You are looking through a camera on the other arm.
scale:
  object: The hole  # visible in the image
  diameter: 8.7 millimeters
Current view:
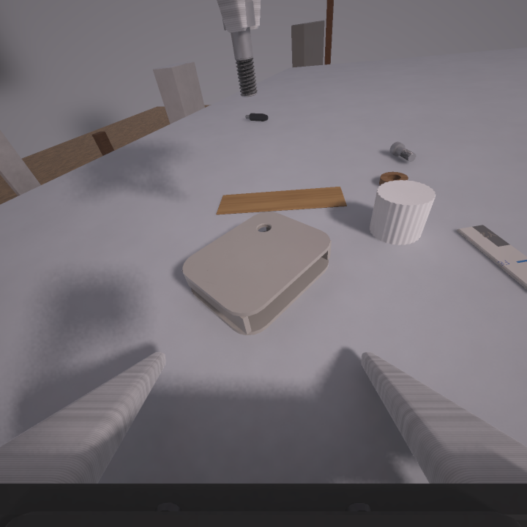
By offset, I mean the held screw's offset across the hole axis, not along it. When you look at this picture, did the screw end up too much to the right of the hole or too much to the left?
right
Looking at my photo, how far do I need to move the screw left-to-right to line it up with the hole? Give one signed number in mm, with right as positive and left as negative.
-1.2 mm
